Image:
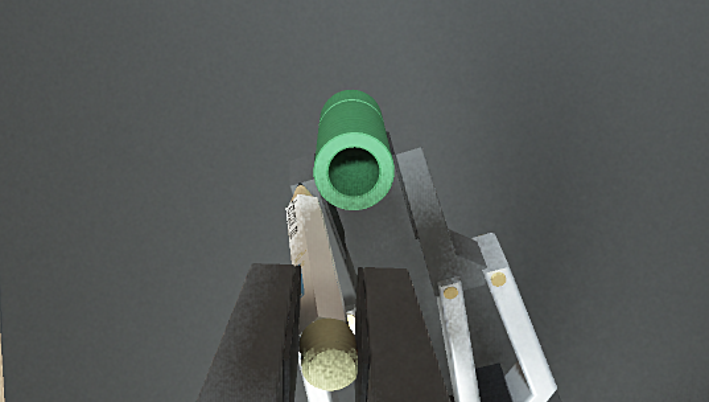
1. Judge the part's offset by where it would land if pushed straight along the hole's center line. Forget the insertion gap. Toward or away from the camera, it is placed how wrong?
Too far away from the camera
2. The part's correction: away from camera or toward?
Toward the camera.
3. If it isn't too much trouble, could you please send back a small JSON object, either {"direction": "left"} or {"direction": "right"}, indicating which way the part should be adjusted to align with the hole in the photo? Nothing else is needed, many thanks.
{"direction": "right"}
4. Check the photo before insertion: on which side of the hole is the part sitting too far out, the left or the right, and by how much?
The left, 14 mm
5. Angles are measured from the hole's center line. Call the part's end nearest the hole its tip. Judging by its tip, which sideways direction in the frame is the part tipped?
Left
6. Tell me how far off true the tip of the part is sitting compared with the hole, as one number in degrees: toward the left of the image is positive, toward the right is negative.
6°
